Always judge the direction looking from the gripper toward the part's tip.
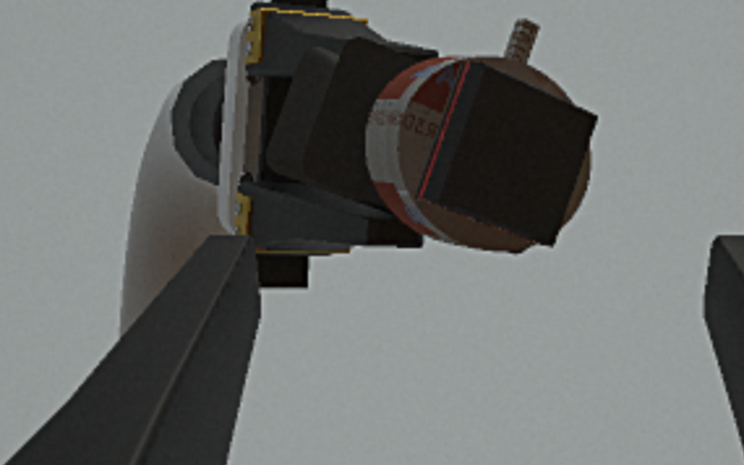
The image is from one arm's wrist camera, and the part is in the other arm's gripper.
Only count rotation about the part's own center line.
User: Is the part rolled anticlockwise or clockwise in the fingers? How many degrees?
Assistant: Anticlockwise, 17°
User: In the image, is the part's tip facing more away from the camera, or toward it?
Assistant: Toward
